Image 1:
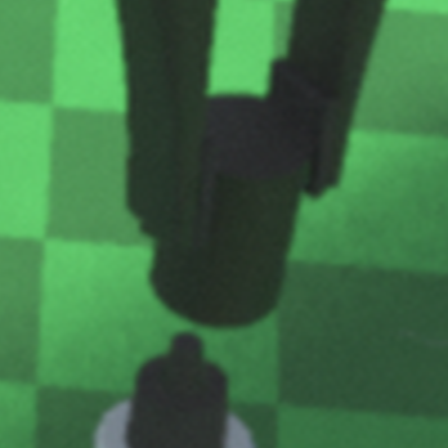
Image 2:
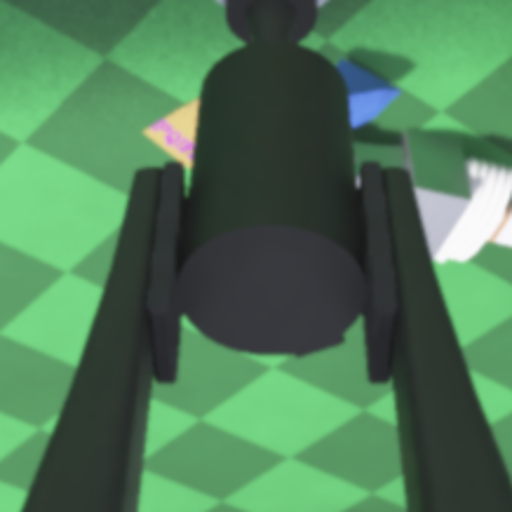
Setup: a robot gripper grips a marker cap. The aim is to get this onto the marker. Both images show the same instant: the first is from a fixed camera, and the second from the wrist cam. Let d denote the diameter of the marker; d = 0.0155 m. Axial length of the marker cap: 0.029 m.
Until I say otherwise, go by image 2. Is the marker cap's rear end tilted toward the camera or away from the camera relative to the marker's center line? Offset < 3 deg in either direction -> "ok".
Toward

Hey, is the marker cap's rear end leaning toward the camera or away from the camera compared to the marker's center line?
Toward

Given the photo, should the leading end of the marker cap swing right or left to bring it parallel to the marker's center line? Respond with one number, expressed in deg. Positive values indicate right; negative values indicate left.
-1

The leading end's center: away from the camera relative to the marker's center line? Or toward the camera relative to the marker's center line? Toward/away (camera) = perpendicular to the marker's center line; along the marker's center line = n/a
Toward

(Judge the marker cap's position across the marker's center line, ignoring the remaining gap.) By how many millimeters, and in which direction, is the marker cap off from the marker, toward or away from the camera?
4.6 mm toward the camera
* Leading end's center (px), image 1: (213, 285)
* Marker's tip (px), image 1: (187, 341)
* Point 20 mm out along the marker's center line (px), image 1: (200, 233)
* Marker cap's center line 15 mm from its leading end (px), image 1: (230, 207)
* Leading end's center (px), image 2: (274, 99)
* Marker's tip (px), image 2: (271, 51)
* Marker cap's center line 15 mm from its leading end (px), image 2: (273, 189)
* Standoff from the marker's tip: 13.7 mm
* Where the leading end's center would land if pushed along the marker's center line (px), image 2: (274, 26)
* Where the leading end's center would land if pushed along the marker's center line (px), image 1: (204, 359)

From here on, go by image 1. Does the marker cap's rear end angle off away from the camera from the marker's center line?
No

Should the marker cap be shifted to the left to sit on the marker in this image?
Yes

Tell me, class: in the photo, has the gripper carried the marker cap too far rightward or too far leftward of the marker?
It has carried it too far rightward.
